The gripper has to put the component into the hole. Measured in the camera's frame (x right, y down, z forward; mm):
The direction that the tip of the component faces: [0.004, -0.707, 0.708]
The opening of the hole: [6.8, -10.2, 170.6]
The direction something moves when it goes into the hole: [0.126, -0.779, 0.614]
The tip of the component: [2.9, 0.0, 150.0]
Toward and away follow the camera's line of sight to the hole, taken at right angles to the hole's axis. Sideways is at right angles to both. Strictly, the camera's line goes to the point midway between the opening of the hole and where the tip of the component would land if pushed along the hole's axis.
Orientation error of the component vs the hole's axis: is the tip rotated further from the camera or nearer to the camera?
further
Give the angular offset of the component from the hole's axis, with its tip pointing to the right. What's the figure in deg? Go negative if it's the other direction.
-6.5
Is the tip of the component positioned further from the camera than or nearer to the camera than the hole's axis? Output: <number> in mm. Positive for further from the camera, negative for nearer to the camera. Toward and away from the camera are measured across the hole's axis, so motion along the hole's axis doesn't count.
-9.7
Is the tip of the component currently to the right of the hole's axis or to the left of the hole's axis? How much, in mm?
1.9 mm left
